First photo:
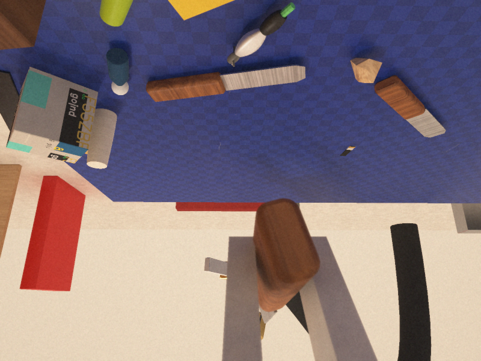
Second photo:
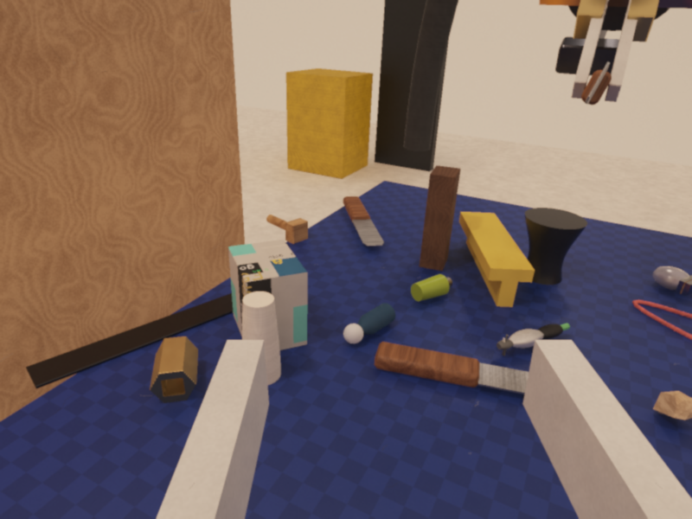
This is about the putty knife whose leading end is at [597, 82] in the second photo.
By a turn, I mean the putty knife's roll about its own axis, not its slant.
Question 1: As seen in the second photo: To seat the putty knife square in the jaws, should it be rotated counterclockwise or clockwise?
Counterclockwise

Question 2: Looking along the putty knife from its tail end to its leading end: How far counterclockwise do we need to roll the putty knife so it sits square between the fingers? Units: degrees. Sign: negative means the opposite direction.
-16

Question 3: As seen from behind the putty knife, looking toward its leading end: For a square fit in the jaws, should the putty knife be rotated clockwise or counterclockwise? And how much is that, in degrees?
Clockwise, 16°

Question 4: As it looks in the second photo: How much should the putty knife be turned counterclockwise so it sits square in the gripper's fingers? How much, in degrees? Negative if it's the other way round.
16
